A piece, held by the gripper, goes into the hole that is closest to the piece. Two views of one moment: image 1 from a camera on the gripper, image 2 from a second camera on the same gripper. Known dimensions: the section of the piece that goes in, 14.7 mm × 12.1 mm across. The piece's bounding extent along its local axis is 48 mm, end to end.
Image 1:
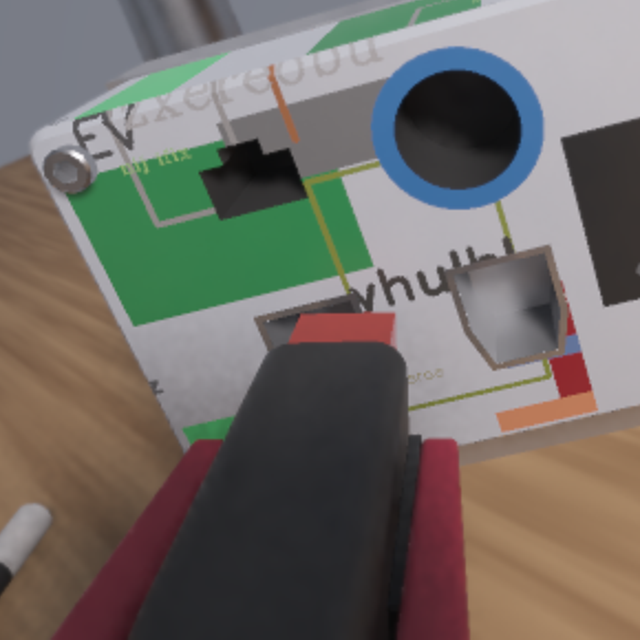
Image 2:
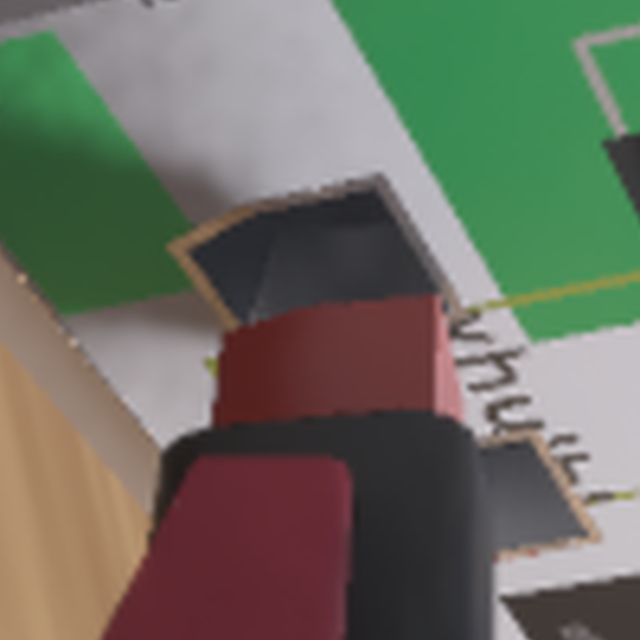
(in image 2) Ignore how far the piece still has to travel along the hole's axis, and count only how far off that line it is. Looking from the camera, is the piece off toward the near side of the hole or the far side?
Far side

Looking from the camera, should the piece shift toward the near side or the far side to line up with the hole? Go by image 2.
Near side

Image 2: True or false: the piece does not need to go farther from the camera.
True

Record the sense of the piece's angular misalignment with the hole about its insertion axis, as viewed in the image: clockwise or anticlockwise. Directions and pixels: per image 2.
clockwise

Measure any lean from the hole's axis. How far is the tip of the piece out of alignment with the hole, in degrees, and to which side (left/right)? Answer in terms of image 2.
7.0 degrees, left

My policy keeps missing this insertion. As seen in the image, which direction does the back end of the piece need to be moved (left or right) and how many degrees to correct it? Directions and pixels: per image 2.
Left, 7.0 degrees

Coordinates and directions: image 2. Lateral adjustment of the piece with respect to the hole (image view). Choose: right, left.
Left

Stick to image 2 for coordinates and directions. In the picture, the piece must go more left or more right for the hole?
More left

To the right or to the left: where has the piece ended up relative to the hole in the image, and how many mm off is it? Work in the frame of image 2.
To the right, 3.4 mm
